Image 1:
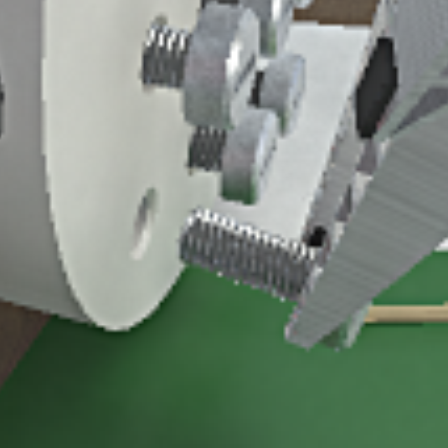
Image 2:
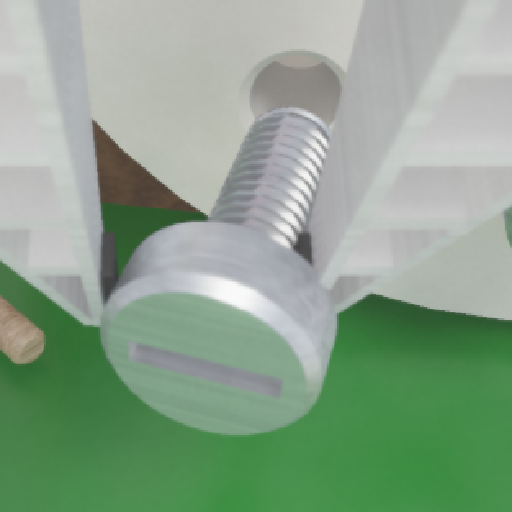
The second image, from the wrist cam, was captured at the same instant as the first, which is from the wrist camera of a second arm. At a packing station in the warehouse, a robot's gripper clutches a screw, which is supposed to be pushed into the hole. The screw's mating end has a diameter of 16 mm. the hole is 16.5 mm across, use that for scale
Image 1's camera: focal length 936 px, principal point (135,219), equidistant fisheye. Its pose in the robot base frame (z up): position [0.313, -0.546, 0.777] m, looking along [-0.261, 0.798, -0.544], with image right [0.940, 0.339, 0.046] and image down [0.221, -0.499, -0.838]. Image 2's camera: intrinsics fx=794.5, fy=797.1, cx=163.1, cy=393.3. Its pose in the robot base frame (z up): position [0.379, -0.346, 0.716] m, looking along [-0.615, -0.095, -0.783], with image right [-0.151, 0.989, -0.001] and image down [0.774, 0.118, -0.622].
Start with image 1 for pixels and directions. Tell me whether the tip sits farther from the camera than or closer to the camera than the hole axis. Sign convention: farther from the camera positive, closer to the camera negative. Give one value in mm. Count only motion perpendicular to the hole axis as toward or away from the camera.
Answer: 0
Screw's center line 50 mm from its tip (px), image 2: (205,365)
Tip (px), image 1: (190,233)
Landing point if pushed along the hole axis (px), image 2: (295,104)
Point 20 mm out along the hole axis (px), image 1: (215,240)
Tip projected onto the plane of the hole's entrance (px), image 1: (144,223)
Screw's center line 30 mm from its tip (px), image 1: (292,270)
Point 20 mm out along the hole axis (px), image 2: (288,173)
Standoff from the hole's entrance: 13 mm
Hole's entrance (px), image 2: (295,105)
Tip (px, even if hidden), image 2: (291,147)
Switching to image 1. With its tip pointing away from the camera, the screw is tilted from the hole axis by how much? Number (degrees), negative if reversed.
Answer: 8
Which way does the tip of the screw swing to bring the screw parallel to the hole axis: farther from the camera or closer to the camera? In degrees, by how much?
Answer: Closer, 8 degrees
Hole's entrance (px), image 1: (144,223)
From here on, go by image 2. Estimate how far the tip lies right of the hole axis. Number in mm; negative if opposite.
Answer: 0
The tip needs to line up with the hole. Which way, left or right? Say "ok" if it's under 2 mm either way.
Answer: ok
